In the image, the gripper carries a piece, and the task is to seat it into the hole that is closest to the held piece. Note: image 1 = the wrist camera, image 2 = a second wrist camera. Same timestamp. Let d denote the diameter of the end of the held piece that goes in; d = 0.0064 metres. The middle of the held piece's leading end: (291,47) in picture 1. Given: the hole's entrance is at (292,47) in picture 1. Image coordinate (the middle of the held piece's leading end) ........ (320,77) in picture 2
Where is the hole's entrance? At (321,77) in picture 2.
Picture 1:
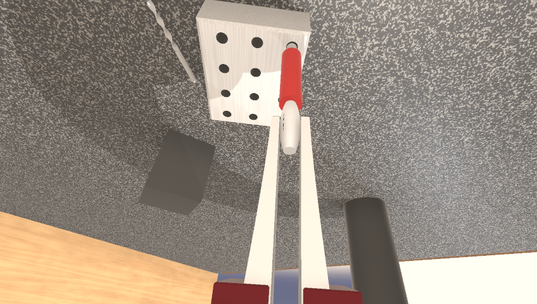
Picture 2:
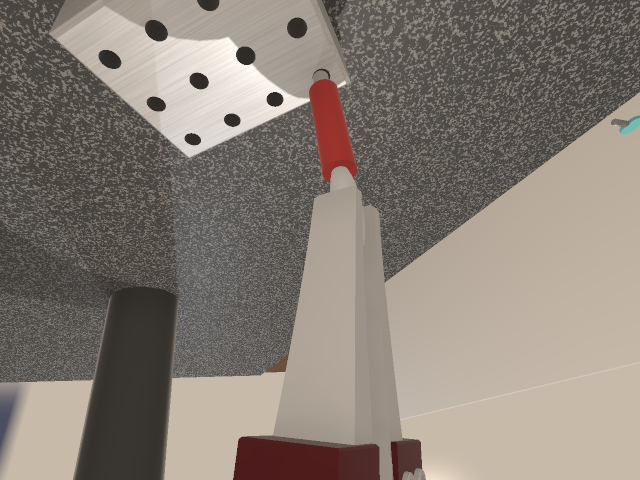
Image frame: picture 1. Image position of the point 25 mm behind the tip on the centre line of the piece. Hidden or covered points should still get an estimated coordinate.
(291,72)
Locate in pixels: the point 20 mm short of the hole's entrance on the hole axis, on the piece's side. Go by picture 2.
(328,109)
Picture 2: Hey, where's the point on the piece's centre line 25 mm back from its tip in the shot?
(328,118)
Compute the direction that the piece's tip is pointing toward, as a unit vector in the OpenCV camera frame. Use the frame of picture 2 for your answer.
[-0.12, -0.85, 0.52]
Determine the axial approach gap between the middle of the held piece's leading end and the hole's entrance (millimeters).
0.2
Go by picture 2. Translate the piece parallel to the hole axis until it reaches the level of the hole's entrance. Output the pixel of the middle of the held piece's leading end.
(320,77)
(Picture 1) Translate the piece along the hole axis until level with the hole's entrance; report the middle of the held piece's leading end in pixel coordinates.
(291,47)
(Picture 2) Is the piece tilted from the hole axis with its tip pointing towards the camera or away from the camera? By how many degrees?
0°
